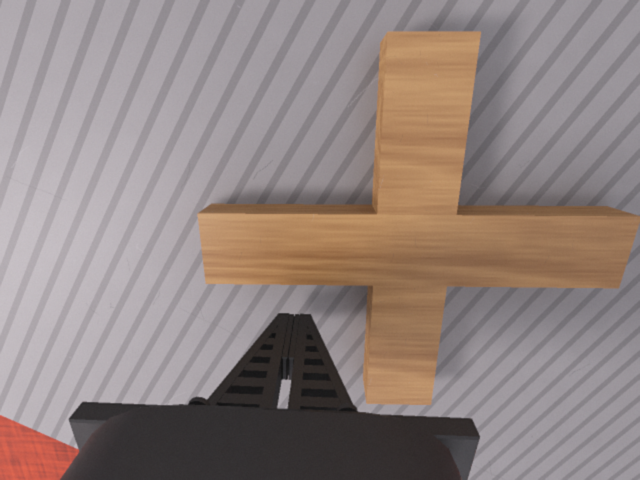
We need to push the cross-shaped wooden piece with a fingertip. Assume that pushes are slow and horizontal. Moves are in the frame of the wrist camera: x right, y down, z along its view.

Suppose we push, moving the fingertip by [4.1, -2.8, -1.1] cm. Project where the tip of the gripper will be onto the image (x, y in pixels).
[403, 254]

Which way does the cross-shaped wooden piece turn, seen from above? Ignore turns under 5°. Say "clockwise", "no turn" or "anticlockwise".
no turn
